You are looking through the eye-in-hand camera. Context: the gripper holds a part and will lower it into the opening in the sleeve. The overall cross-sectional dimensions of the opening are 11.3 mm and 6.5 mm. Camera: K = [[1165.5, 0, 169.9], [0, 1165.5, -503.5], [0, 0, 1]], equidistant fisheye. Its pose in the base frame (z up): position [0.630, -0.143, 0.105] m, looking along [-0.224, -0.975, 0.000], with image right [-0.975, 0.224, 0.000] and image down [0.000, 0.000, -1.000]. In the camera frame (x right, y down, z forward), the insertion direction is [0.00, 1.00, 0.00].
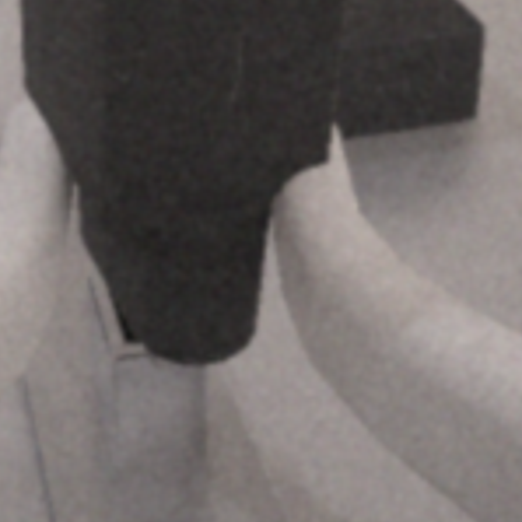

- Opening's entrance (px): [145, 308]
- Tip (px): [162, 330]
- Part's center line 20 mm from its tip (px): [166, 178]
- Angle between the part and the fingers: 83.4°
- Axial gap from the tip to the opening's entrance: 4 mm
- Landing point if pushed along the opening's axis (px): [162, 359]

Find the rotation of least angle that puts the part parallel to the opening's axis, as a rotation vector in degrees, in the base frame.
[7, 0, 0]

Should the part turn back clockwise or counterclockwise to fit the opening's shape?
clockwise

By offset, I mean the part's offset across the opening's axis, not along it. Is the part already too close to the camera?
Yes

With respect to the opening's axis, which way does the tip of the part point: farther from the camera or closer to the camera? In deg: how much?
6.6° farther

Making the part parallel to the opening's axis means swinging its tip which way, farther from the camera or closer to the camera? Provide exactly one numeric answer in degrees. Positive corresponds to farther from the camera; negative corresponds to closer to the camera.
-6.6

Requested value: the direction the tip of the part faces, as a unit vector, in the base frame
[-0.01, -0.12, -0.99]

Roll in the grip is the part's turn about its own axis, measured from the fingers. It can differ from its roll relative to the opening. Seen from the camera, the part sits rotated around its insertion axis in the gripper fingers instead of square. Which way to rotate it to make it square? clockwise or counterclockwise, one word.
clockwise

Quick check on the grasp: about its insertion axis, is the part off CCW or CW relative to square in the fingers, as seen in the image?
CCW

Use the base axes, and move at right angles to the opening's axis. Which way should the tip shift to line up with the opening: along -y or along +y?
-y

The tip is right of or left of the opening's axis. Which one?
Right

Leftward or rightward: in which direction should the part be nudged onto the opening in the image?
Leftward
